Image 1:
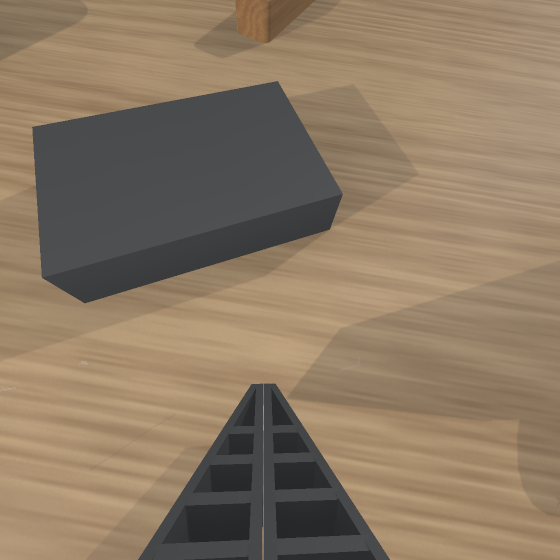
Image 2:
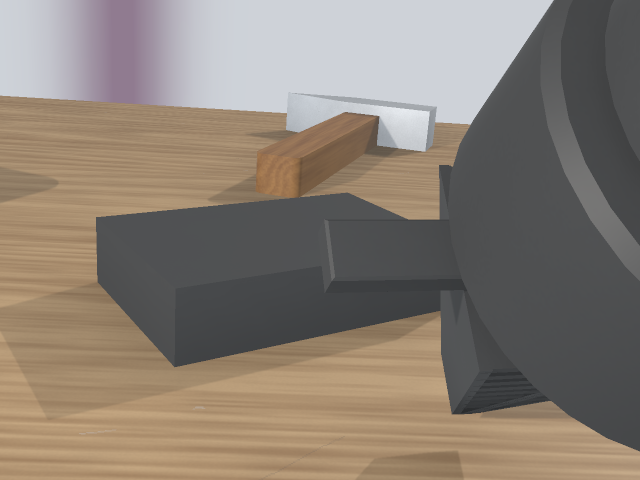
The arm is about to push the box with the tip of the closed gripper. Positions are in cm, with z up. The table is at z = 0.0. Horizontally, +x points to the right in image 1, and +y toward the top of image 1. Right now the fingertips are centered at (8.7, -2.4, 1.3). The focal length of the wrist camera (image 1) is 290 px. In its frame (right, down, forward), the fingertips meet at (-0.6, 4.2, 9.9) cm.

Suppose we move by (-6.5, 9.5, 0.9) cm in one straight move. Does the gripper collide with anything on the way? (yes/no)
yes

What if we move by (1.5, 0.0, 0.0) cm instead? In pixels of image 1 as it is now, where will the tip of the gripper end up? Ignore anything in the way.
(306, 403)

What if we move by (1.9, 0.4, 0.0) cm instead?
(318, 391)

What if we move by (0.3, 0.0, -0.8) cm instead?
(271, 404)

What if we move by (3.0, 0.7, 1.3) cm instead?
(358, 377)

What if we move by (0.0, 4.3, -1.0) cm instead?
(265, 296)
